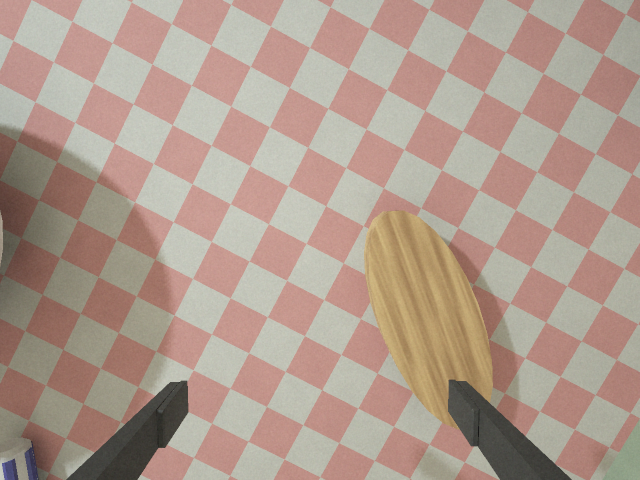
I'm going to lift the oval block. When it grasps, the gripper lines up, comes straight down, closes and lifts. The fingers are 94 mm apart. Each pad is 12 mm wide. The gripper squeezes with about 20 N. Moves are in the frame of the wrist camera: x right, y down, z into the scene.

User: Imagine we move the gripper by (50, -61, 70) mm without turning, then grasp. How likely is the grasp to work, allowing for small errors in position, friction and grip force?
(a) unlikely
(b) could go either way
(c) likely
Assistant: b
